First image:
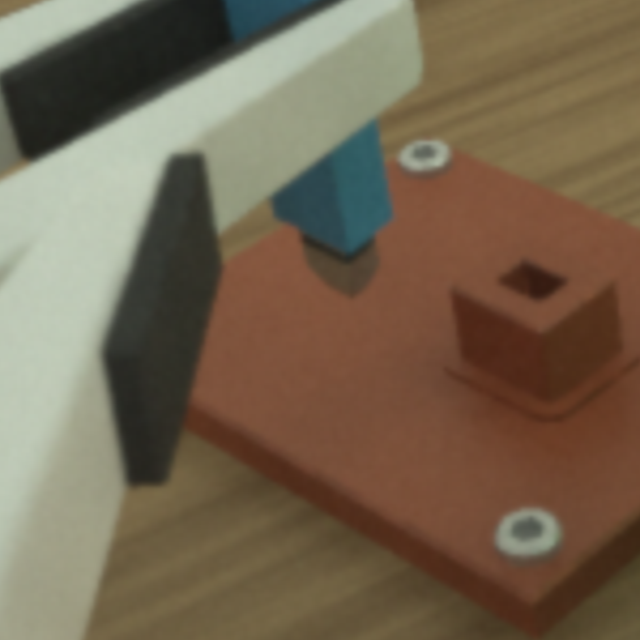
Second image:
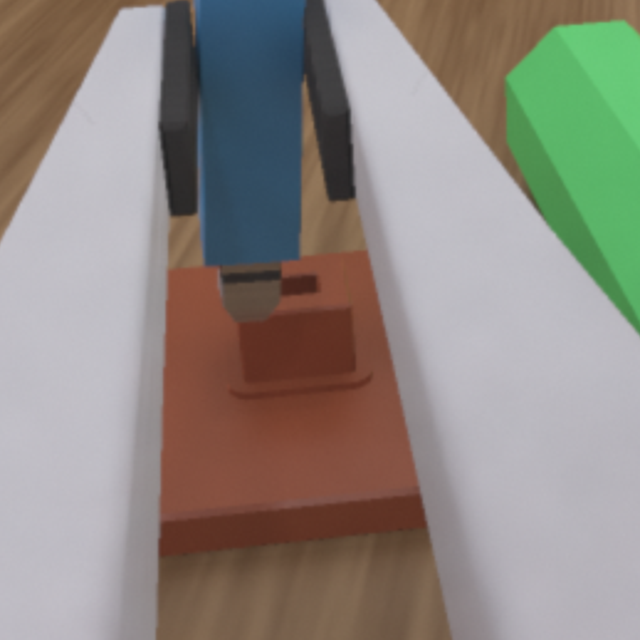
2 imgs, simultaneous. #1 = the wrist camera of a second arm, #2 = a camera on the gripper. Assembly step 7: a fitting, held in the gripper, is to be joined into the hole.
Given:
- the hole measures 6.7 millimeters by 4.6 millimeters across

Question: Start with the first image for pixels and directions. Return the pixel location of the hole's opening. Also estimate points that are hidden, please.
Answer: x=531, y=279

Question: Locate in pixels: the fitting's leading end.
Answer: x=347, y=286

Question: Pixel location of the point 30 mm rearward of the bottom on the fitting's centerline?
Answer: x=297, y=34

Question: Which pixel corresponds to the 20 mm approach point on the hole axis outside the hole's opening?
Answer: x=509, y=117

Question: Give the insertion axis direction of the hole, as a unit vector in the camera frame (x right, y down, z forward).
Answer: [0.08, 0.80, 0.59]

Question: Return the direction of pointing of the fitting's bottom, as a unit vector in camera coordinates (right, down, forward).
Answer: [0.05, 0.74, 0.67]

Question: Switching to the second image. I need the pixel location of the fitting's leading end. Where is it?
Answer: x=249, y=315

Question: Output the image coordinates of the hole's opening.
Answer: x=291, y=284

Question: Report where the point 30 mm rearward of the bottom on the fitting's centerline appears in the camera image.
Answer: x=248, y=65

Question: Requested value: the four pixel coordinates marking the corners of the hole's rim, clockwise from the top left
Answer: x=263, y=277, x=316, y=272, x=319, y=291, x=265, y=297

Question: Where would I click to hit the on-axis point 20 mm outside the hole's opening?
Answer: x=279, y=139

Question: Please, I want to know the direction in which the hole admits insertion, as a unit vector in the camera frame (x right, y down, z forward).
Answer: [0.06, 0.91, 0.42]

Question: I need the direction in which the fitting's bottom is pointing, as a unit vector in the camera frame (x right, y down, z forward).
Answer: [-0.02, 0.89, 0.46]

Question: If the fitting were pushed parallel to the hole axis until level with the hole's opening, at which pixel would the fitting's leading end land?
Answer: x=256, y=381

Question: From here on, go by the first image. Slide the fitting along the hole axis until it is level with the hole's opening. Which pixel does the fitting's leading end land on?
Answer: x=361, y=355

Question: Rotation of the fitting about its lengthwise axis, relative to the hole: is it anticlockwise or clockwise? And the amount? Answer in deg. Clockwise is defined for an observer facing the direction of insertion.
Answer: anticlockwise, 4°

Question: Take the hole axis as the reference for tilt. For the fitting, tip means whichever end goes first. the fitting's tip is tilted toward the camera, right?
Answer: no

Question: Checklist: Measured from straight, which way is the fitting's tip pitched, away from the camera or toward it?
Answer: The tip is pitched 6° away from the camera.

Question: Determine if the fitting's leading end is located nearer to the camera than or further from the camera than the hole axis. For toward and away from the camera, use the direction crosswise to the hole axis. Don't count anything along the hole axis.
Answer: nearer

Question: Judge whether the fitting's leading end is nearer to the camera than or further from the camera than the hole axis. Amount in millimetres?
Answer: nearer, 8.3 mm
